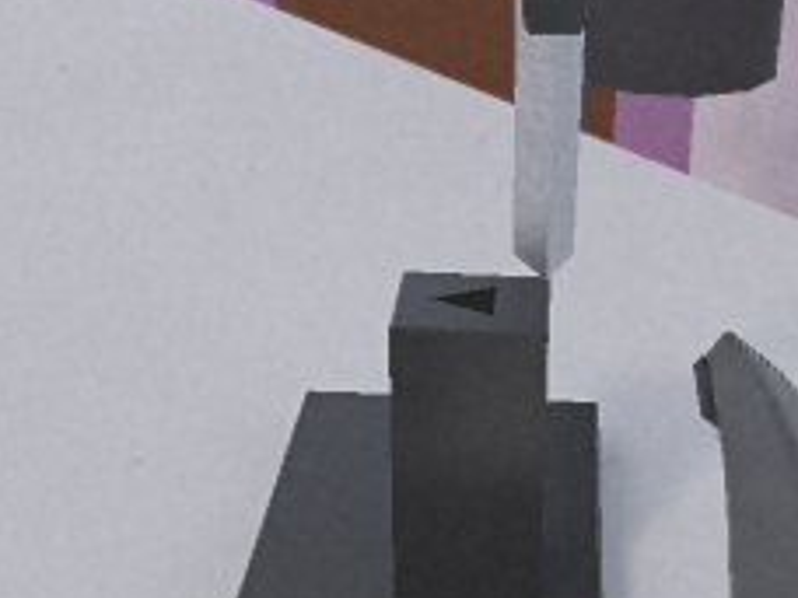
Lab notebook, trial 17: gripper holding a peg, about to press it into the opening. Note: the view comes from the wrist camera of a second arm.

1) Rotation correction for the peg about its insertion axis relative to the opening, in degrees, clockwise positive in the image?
-24
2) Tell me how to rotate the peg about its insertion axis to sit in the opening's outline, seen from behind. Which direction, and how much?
Counterclockwise, 24 degrees
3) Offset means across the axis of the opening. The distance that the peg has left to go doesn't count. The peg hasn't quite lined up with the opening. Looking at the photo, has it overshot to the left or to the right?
It has overshot to the right.
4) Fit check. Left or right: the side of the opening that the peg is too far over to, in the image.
Right
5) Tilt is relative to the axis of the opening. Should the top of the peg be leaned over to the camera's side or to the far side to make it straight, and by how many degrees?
To the far side, 10 degrees.
